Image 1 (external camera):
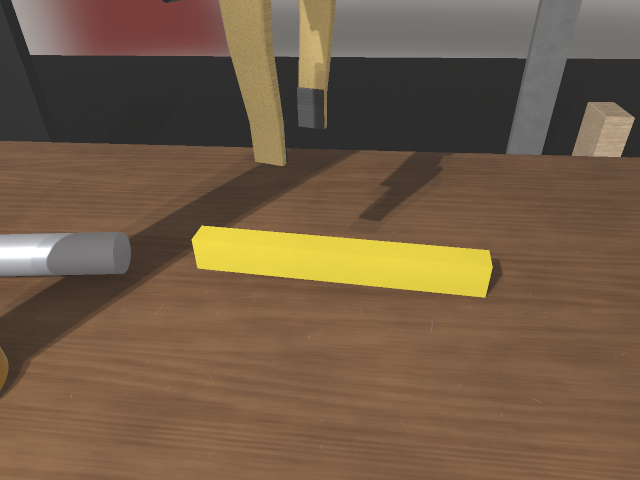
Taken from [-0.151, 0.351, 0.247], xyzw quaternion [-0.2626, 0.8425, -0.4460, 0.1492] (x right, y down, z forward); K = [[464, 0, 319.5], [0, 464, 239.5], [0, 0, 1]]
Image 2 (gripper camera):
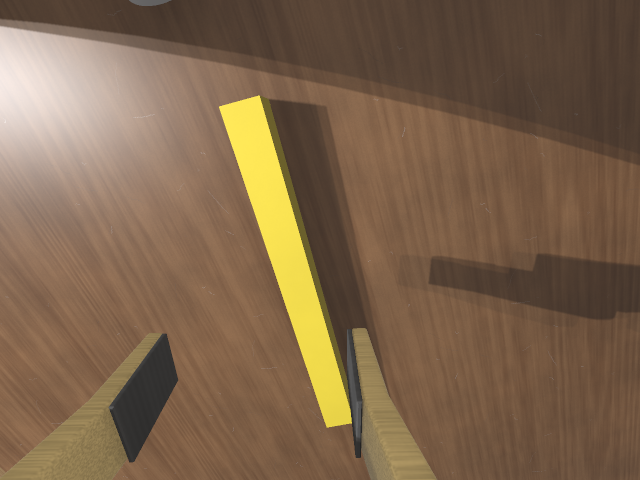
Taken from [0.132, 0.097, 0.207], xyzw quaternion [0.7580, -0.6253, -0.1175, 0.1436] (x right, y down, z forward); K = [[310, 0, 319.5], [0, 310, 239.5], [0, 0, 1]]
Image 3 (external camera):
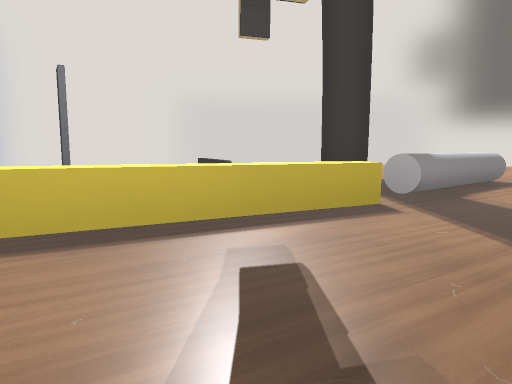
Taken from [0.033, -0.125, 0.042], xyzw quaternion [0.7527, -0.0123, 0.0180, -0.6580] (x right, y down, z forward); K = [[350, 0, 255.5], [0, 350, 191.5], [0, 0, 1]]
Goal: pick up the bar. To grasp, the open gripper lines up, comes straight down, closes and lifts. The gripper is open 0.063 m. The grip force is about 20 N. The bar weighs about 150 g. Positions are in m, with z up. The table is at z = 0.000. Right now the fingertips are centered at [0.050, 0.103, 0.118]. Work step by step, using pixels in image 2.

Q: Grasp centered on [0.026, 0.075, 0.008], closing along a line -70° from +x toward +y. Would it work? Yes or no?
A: Open fingertips: [278, 284] and [364, 272]
Their height above the table: 0.008 m
Way in: clear.
The fingers overlap it by 0.023 m from their tips.
Width at the pads: 0.022 m
Once gripped, the pads press on it head-on.
Weight: about 150 g
Center of mass: [301, 285], 0.001 m horizontally from the middle of where it's gripped
The pads can hold that.
Answer: Yes
